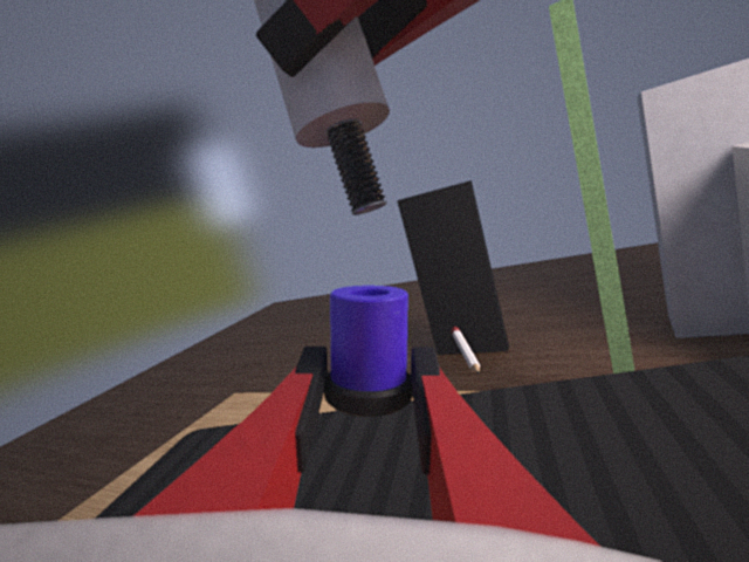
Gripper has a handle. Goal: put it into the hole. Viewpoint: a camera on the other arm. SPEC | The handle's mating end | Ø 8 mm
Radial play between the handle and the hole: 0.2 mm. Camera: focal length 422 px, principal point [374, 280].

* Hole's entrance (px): [368, 291]
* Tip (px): [370, 209]
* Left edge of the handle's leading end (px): [352, 215]
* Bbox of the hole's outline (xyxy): [349, 288, 388, 295]
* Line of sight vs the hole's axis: 79°
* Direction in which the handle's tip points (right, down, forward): [0.31, 0.95, 0.03]
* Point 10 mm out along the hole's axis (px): [369, 245]
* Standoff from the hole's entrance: 17.3 mm
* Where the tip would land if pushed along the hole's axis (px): [369, 291]
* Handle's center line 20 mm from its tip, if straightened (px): [370, 107]
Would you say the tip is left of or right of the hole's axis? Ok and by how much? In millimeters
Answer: 0.1 mm right
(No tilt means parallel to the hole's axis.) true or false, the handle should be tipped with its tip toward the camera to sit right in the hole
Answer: false
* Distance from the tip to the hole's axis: 0.1 mm
